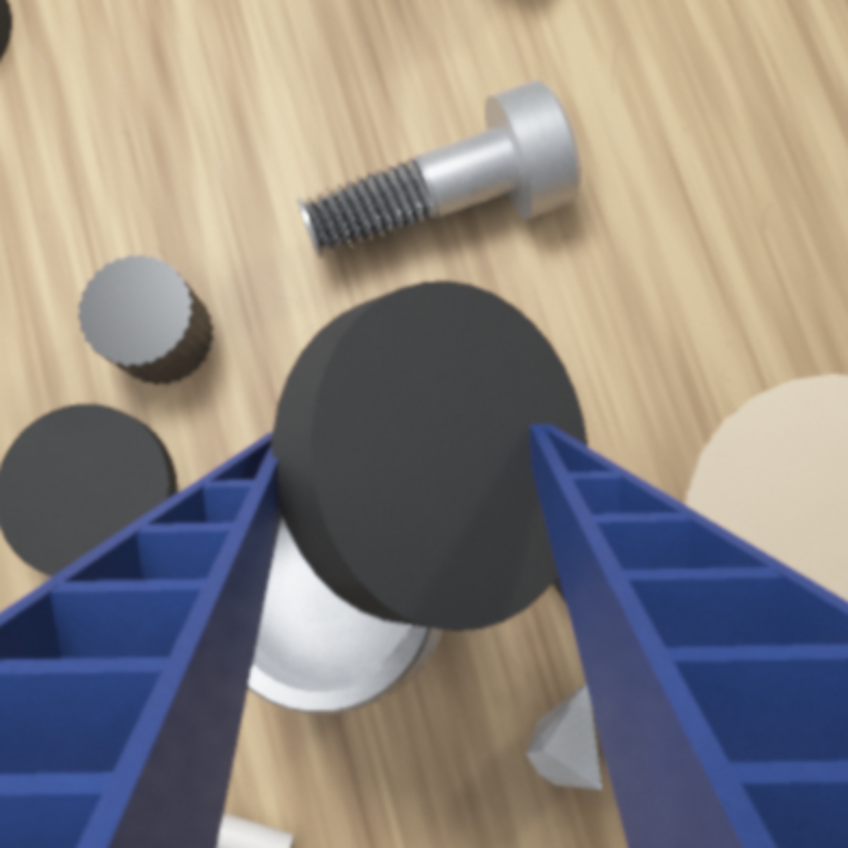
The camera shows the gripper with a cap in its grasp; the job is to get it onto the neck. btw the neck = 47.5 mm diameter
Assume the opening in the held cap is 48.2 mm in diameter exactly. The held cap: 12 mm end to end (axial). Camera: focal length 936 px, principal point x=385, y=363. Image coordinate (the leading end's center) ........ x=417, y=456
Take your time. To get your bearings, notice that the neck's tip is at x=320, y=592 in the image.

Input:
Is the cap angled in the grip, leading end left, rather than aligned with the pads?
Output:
yes

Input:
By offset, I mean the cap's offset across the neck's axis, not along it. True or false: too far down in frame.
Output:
False
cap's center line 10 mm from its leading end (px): x=456, y=451
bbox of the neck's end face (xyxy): [209, 480, 431, 709]
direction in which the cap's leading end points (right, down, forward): [-0.55, 0.15, 0.82]

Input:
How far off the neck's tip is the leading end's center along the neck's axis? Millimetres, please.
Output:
Can't tell exactly from nearly end-on: probably 36 to 57 mm. A look from the side would help.
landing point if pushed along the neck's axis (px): x=416, y=481
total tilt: 35 deg
